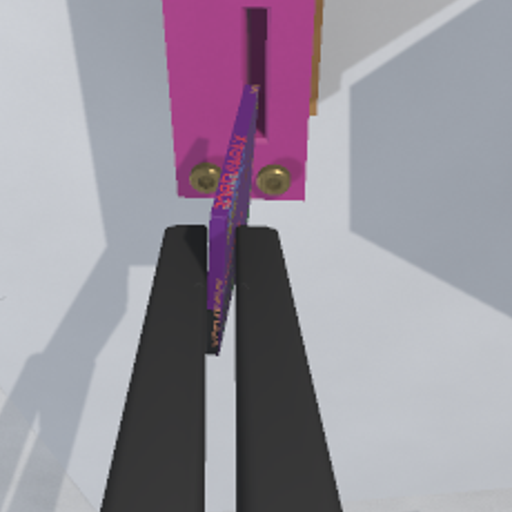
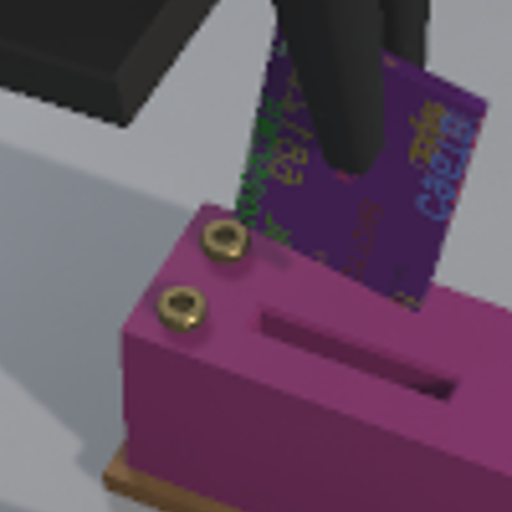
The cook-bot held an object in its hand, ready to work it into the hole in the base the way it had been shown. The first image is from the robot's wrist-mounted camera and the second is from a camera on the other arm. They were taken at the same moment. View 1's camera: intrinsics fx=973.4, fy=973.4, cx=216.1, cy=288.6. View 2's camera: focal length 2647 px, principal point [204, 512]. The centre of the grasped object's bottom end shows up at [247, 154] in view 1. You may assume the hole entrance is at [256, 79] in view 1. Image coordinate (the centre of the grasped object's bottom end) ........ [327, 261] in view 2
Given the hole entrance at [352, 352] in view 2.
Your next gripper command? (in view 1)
Swing the object's rear end 5° to the right and 7° further from the camera, pivoting on its leading end. Roll it 3° anticlockwise, as seen from its rear end. Move the object 0.5 mm to the right and 4.0 mm nearer to the camera. Then push it straight in.
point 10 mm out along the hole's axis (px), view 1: [253, 119]
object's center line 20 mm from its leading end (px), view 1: [228, 233]
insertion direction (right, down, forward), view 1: [0.07, -0.75, 0.66]
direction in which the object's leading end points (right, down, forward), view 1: [0.15, -0.65, 0.74]
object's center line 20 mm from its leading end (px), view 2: [361, 137]
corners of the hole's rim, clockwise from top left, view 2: [261, 307], [456, 379], [446, 398], [250, 326]
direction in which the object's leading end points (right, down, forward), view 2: [-0.14, 0.59, 0.79]
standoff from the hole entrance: 13.3 mm
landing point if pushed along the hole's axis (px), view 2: [324, 336]
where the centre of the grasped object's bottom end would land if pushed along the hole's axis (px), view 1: [251, 99]
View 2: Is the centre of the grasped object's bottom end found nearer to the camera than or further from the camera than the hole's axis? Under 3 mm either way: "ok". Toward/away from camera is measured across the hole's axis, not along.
ok
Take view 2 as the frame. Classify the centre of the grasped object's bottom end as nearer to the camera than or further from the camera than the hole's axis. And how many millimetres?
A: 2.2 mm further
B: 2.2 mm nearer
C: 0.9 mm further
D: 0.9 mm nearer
A
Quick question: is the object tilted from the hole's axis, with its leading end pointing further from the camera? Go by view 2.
no
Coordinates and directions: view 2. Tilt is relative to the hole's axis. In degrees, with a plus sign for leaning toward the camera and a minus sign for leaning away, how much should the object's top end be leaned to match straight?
+2°
